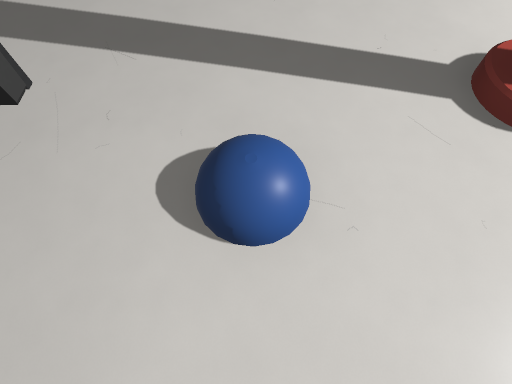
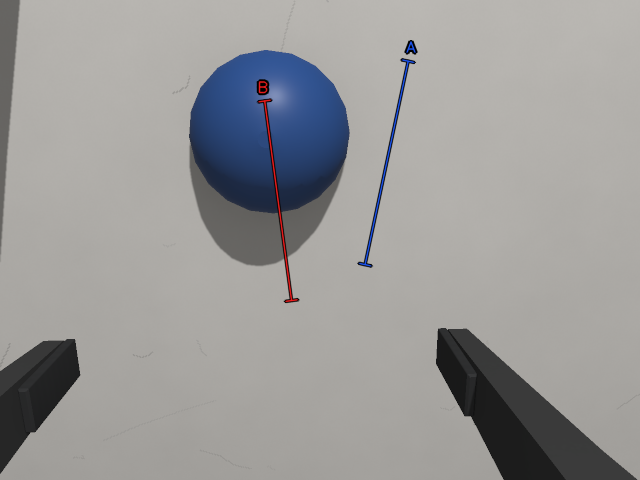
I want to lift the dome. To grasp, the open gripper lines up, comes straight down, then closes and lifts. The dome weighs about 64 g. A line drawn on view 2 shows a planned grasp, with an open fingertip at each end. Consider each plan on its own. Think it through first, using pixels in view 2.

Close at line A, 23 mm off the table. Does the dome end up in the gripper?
Open fingertips: (365, 264) and (408, 61)
Way in: clear.
Between the pads: nothing. They close 19 mm to the side of it.
Answer: No

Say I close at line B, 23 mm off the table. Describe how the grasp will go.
Open fingertips: (264, 101) and (291, 300)
Way in: a finger hits the dome at (264, 99).
Answer: A finger hits the dome on the way in.
